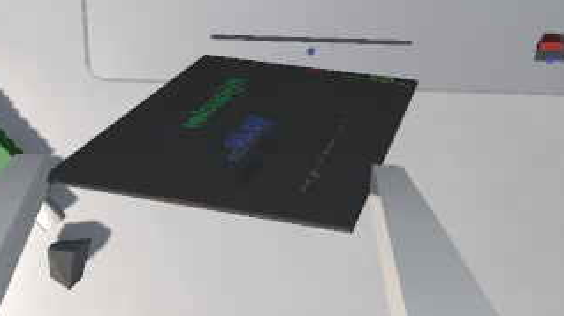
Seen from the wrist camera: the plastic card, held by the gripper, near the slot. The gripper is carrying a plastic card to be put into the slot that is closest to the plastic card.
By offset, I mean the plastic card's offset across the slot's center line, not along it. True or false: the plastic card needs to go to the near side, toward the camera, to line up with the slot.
False
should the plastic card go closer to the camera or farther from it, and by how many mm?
farther from the camera, 1.8 mm
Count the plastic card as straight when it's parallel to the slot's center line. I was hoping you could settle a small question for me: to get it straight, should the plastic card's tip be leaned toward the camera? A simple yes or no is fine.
Yes
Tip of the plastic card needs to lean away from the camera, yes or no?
No
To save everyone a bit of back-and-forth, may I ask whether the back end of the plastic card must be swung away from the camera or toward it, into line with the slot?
Away
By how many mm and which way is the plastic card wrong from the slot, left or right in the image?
1.6 mm left
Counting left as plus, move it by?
-1.6 mm
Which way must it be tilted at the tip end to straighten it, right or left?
left
